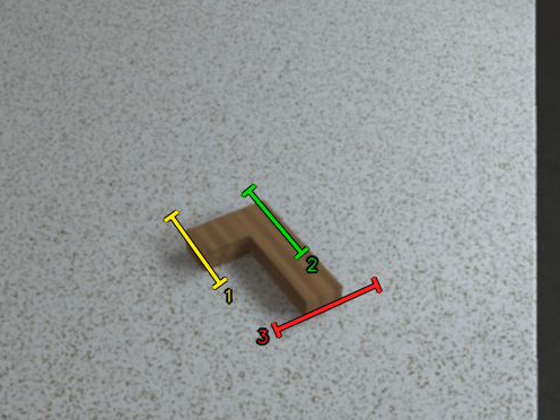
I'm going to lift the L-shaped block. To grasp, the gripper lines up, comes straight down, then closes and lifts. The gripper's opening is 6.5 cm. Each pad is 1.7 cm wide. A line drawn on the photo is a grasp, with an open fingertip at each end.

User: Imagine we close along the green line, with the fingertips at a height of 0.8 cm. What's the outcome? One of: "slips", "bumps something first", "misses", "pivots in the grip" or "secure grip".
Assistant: bumps something first
